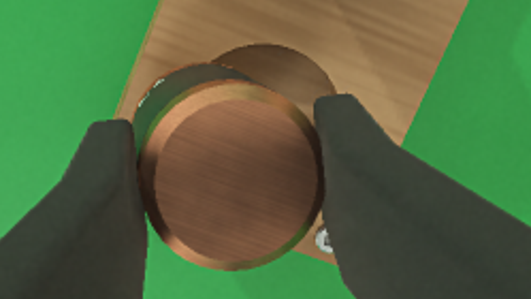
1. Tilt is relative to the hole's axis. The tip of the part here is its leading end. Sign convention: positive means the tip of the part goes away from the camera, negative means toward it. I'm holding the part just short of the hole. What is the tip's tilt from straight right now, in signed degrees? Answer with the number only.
8
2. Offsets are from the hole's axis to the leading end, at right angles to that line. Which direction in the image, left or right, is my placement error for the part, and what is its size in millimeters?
Left, 12 mm
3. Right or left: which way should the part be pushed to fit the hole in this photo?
It should be pushed to the right.
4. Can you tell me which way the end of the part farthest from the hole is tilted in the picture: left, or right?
Right
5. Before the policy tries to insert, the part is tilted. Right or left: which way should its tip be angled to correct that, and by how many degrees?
Right, 6 degrees
